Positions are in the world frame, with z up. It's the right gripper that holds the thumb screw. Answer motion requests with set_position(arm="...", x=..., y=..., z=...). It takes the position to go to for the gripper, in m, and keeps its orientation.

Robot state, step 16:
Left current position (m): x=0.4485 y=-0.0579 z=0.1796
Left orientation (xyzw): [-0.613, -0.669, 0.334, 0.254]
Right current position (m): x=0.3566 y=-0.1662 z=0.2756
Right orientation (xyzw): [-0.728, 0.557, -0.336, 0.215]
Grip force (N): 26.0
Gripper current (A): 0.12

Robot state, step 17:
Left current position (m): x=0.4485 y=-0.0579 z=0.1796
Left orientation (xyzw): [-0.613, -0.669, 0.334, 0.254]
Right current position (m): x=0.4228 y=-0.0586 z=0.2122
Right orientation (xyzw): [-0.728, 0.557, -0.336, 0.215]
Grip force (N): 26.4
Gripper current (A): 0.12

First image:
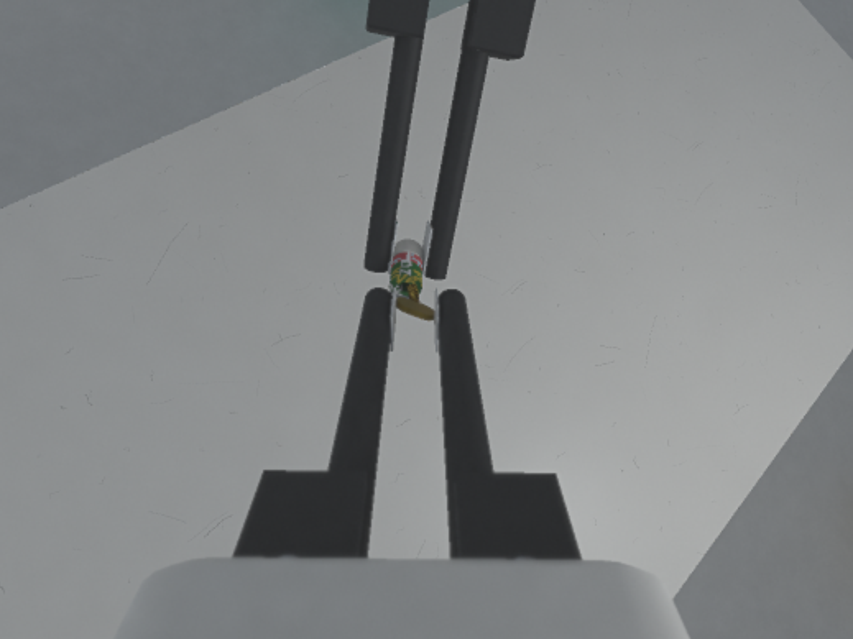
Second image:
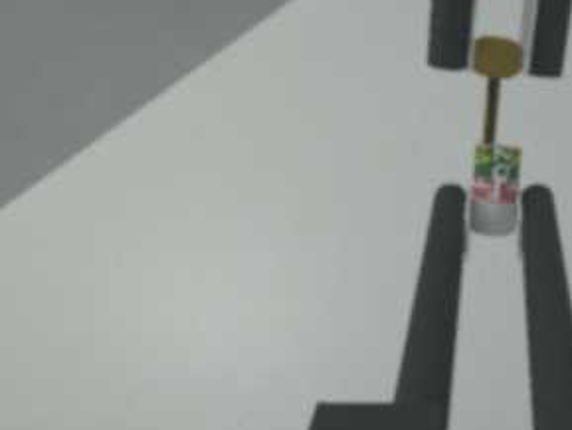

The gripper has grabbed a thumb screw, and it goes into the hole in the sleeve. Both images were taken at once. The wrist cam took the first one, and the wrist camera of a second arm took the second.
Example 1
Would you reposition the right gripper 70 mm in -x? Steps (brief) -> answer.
Now at x=0.4228 y=-0.0586 z=0.2122
Move by x=-0.0700 y=0.0000 z=0.0000
x: 0.4228 - 0.0700 = 0.3528
y: -0.0586 + 0.0000 = -0.0586
z: 0.2122 + 0.0000 = 0.2122
Answer: set_position(arm="right", x=0.3528, y=-0.0586, z=0.2122)

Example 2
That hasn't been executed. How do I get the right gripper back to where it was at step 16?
set_position(arm="right", x=0.3566, y=-0.1662, z=0.2756)
